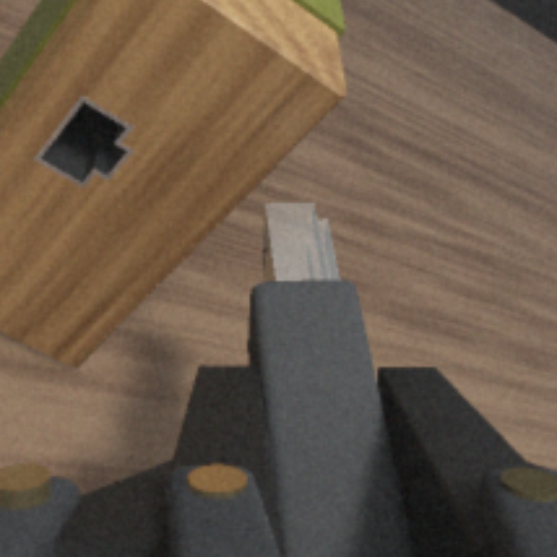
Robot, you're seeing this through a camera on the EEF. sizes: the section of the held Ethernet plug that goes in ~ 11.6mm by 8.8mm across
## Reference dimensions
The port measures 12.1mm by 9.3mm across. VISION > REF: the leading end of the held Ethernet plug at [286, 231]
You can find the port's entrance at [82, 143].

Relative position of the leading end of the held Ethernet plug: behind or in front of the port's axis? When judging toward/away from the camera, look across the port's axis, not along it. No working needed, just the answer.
behind

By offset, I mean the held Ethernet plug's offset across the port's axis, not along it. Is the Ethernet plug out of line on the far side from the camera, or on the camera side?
On the far side from the camera, 6.8 mm.

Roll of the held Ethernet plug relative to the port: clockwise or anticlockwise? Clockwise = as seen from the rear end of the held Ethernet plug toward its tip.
anticlockwise

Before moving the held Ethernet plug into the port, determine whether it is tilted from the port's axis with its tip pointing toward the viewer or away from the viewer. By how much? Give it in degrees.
toward, 5 deg

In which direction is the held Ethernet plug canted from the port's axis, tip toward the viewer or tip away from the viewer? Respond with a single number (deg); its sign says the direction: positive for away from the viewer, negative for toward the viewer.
-5
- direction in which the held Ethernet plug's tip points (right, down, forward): [-0.04, -0.69, 0.73]
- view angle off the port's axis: 36 deg
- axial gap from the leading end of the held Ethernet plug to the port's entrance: 7.0 mm
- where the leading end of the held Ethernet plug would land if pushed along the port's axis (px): [285, 200]
